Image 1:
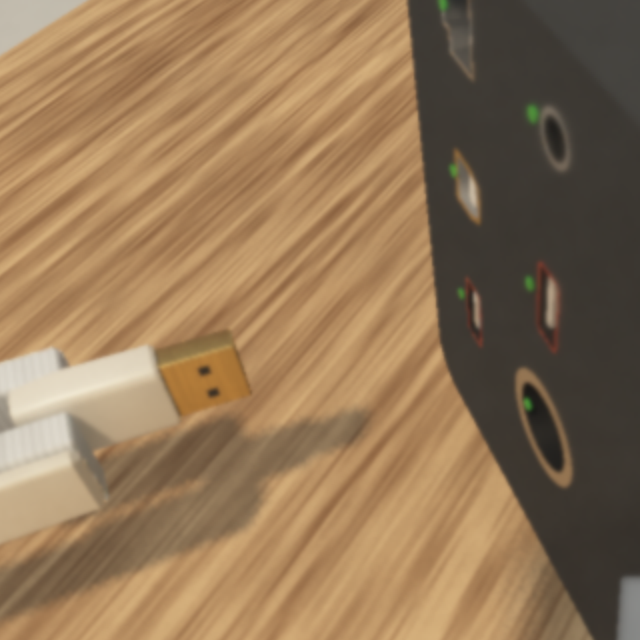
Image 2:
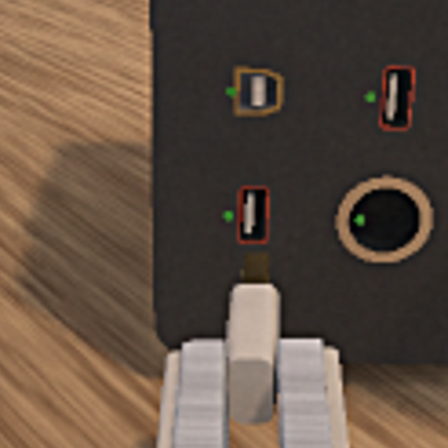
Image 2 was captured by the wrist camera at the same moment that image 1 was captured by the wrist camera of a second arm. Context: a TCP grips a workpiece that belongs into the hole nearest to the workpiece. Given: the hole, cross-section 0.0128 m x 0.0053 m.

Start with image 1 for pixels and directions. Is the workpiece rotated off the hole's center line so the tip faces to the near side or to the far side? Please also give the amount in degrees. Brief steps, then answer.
Tip at [241, 362]
20 mm back along its center line: [116, 399]
If it were straight, that would be at [117, 402]
The difference has a component of 0.4 px to the far side
At about 0.91 px/mm, that's 0.4 / 0.91 = 0.4 mm
Its back end leans asin(0.4 / 20) = 1° that way, so its tip points to the near side
Answer: near side, 1 deg
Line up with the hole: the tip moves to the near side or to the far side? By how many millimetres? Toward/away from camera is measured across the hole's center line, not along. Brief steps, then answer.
Image 1: tip at [241, 362], hole at [474, 313]
Image 2: tip at [257, 282], hole at [253, 215]
Let g be the gap along the axis, d the offset away from image 1's camera, and s the offset downward in image 1
s ≈ -4.7 mm
In image 1 it looks 38.8 mm out along the axis: 0.97 g + 0.25 d = 38.8
In image 2 it looks 0.7 mm across the axis (right is positive): -0.7 d + 0.72 s = 0.7
Solving: g = 41.5 mm, d = -5.8 mm
Answer: far side, 5.8 mm
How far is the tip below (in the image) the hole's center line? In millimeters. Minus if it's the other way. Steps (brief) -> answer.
Tip at [241, 362], hole at [474, 313]
Gap along the axis ≈ 41.6 mm
Pushed straight in, it lands at [473, 285]
Its miss has a component of 26.1 px toward the top of the picture
Scale that way ≈ 5.59 px/mm
Offset = 26.1 / 5.59 = 4.7 mm
Answer: -4.7
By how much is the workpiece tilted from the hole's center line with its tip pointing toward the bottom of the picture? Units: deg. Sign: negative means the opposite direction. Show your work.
Tip at [241, 362]
20 mm back along its center line: [116, 399]
If it were straight, that would be at [117, 402]
The difference has a component of 3.4 px toward the top of the picture
At about 6.34 px/mm, that's 3.4 / 6.34 = 0.5 mm
Its back end leans asin(0.5 / 20) = 1° that way, so its tip points toward the bottom of the picture
Answer: 1
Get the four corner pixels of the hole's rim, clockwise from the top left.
[467, 278], [478, 298], [480, 345], [469, 326]
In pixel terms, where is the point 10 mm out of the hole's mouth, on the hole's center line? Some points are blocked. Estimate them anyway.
[423, 330]
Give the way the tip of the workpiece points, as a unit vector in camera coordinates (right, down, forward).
[0.92, -0.30, 0.24]
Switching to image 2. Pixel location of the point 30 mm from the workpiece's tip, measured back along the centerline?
[251, 378]
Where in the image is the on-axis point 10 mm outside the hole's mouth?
[253, 237]
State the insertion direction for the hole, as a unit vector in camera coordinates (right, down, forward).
[0.01, -0.60, 0.80]
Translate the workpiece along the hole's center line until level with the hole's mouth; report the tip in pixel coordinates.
[256, 185]
